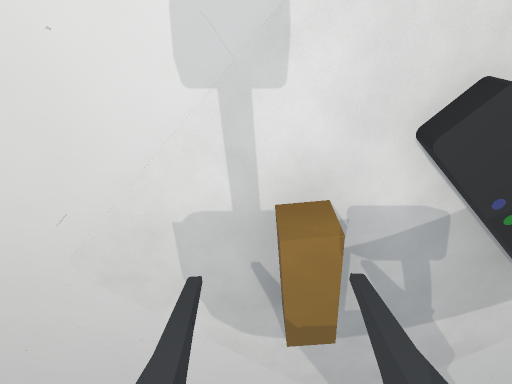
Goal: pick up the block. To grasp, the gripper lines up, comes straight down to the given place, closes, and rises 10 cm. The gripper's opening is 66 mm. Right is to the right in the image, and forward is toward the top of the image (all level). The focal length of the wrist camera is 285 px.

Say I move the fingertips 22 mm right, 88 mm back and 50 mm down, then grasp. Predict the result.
It's held firmly, and lifts cleanly.

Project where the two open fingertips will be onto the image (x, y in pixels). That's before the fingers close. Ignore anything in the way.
[252, 306] and [339, 304]
